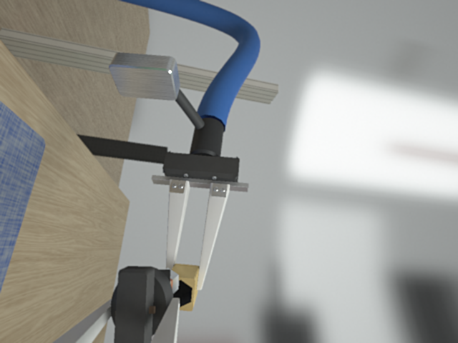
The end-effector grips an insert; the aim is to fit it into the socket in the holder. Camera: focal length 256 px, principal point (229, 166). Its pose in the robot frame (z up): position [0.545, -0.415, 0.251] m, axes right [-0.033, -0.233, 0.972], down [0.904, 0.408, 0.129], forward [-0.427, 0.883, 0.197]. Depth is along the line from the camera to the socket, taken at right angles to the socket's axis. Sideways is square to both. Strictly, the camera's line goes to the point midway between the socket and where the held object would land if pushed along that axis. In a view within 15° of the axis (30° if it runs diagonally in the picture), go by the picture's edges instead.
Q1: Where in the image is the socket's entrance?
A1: (179, 293)

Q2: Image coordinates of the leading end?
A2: (167, 280)

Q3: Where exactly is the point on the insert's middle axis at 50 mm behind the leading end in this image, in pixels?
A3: (142, 302)

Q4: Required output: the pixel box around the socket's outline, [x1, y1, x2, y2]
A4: [166, 280, 192, 307]

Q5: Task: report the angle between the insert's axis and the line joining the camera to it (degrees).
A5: 23.5°

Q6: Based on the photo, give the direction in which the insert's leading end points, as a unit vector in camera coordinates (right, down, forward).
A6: [0.10, 0.16, 0.98]

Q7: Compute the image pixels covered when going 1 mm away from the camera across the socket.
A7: 1.1

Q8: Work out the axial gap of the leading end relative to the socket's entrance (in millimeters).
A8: 12 mm

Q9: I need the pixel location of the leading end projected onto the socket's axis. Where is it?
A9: (176, 300)

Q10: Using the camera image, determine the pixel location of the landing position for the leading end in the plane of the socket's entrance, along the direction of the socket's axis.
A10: (171, 274)

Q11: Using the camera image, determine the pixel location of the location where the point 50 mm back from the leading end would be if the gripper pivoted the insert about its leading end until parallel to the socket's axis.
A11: (148, 314)

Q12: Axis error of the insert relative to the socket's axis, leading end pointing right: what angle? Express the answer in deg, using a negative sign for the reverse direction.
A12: 8.5

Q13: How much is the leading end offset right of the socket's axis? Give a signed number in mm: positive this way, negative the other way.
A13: -14

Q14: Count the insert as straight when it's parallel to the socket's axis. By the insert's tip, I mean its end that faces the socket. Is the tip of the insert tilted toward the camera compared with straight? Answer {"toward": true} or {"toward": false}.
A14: {"toward": false}

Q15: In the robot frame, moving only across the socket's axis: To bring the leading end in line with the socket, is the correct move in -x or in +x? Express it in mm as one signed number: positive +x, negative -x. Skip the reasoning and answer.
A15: 15

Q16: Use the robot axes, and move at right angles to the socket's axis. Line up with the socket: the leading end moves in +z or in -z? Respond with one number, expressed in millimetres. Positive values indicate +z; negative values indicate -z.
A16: 9

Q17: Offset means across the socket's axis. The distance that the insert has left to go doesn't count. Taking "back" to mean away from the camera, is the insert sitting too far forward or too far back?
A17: too far forward

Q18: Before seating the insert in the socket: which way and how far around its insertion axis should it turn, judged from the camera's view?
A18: clockwise 5.5°

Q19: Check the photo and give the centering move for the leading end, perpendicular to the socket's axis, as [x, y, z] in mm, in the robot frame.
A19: [15.2, 5.1, 9.4]

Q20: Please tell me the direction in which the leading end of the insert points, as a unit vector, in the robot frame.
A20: [-0.28, 0.91, 0.31]
